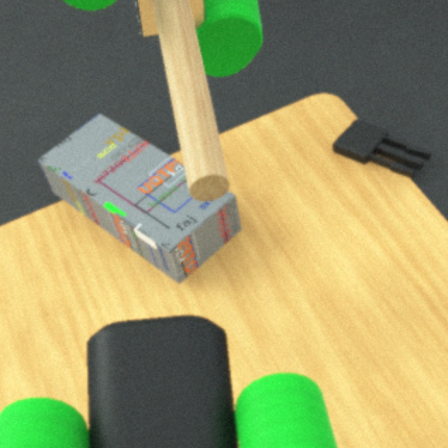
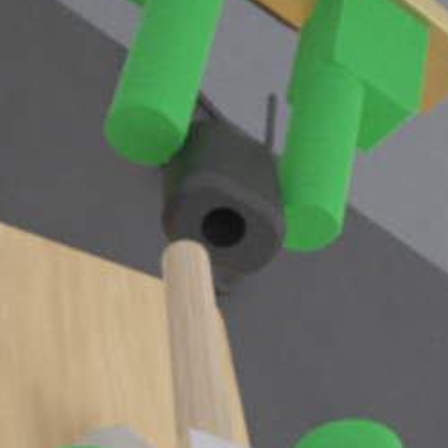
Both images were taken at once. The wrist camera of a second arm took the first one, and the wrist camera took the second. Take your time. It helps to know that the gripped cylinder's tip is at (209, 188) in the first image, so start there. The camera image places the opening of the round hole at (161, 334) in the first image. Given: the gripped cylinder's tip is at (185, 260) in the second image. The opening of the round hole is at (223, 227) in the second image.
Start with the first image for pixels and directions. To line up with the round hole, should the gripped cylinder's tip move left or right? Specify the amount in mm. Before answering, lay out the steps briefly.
Tip at (209, 188), round hole at (161, 334)
Gap along the axis ≈ 24.5 mm
Pushed straight in, it lands at (222, 317)
Its miss has a component of 62.9 px right
Scale that way ≈ 6.26 px/mm
Offset = 62.9 / 6.26 = 10.0 mm
=> left, 10.0 mm
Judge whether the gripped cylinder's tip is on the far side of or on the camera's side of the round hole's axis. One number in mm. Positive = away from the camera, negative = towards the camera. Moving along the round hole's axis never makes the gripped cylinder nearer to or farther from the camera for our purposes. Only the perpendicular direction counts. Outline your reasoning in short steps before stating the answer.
The first image: tip at (209, 188), round hole at (161, 334)
The second image: tip at (185, 260), round hole at (223, 227)
Let g be the gap along the axis, d the offset away from the first image's camera, and s the offset to the right in the first image
s ≈ 10.1 mm
In the first image it looks 24.1 mm out along the axis: 0.9 g - 0.43 d + 0.02 s = 24.1
In the second image it looks 4.6 mm out along the axis: 0.5 g + 0.72 d - 0.48 s = 4.6
Solving: g = 24.6 mm, d = -4.0 mm
=> -4.0
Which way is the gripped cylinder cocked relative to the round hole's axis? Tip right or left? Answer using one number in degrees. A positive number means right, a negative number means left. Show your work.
Tip at (209, 188)
30 mm back along its center line: (182, 57)
If it were straight, that would be at (195, 54)
The difference has a component of 13.3 px left
At about 5.38 px/mm, that's 13.3 / 5.38 = 2.5 mm
Its tail end leans asin(2.5 / 30) = 5° that way, so its tip points right
=> +5
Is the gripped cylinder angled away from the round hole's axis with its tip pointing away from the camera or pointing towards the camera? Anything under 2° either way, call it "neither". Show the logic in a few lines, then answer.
Tip at (209, 188)
30 mm back along its center line: (182, 57)
If it were straight, that would be at (195, 54)
The difference has a component of 1.0 px away from the camera
At about 4.38 px/mm, that's 1.0 / 4.38 = 0.2 mm
Its tail end leans asin(0.2 / 30) = 0° that way
=> neither
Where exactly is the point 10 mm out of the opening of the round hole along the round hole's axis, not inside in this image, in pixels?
(157, 280)
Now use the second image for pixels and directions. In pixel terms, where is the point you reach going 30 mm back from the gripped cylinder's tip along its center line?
(200, 397)
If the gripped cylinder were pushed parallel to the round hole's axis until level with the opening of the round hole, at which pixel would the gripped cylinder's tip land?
(185, 182)
